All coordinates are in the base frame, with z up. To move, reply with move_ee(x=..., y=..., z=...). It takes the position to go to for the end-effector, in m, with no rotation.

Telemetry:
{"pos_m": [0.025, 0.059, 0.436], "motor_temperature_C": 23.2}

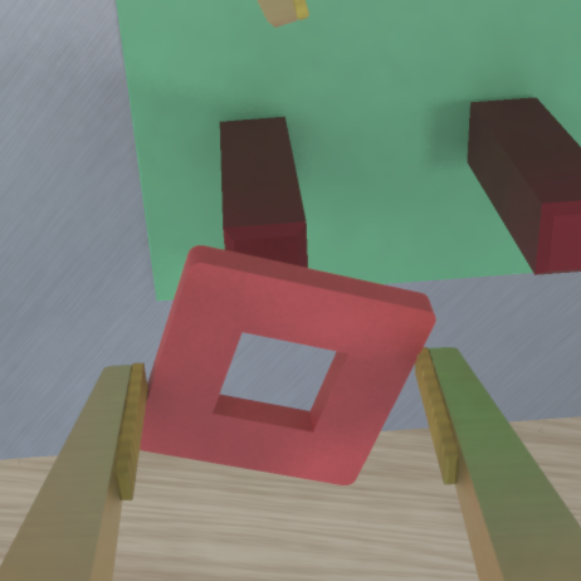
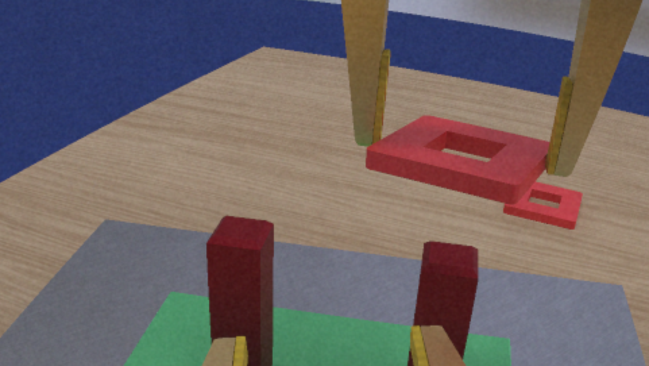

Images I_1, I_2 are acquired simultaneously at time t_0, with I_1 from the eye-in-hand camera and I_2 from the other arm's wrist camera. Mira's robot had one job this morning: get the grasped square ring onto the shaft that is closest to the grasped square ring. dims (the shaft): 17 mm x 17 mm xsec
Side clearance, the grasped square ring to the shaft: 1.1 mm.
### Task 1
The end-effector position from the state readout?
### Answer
[0.025, 0.059, 0.436]
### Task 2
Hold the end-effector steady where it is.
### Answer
move_ee(x=0.025, y=0.059, z=0.436)
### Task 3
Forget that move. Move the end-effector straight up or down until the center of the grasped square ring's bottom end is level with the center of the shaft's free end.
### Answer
move_ee(x=0.025, y=0.059, z=0.409)
